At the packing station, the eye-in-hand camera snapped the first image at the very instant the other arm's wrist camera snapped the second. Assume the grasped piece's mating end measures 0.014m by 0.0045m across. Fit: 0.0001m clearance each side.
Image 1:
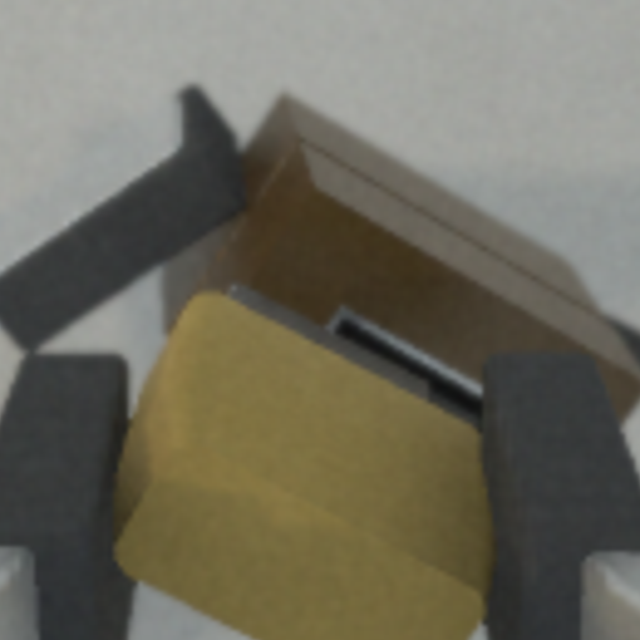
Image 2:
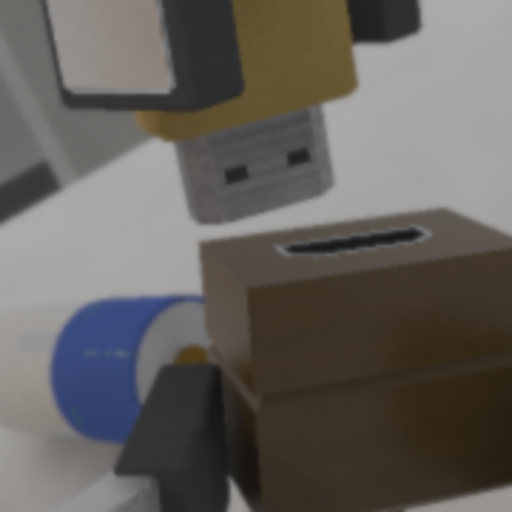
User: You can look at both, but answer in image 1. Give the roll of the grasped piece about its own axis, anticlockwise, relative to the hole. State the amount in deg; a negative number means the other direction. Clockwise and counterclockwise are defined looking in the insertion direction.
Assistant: +4.6

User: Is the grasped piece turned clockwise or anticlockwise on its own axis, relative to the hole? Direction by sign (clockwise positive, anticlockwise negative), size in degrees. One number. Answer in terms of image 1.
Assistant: -4.6

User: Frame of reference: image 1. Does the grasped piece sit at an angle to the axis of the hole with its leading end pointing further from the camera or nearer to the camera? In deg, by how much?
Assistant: Further, 4.1°

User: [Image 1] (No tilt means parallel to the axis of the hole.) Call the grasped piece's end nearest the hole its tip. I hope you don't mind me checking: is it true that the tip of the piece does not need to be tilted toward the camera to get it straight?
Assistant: No

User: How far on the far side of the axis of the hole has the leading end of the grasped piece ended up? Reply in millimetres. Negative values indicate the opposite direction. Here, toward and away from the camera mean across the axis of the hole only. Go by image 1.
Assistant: -6.9

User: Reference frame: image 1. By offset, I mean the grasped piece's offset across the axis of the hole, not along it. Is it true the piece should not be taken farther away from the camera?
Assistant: No

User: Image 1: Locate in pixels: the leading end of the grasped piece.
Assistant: (314, 358)

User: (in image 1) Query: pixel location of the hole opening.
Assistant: (411, 394)

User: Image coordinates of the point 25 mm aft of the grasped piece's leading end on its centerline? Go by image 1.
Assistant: (301, 546)

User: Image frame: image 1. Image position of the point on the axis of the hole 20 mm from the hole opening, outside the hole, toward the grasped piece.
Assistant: (467, 545)

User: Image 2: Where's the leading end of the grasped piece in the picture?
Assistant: (267, 204)

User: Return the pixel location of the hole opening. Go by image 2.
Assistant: (357, 242)

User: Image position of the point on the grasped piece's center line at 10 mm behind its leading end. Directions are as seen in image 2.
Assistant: (247, 101)

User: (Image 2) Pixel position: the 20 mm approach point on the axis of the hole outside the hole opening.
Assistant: (347, 34)

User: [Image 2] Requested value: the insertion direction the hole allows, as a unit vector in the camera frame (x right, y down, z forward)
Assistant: [0.07, 0.97, 0.24]

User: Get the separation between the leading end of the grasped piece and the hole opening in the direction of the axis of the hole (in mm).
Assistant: 4.8 mm

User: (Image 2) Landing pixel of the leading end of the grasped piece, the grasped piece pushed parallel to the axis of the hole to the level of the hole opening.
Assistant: (270, 254)

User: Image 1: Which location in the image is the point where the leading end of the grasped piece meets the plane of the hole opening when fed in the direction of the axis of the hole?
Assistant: (306, 328)
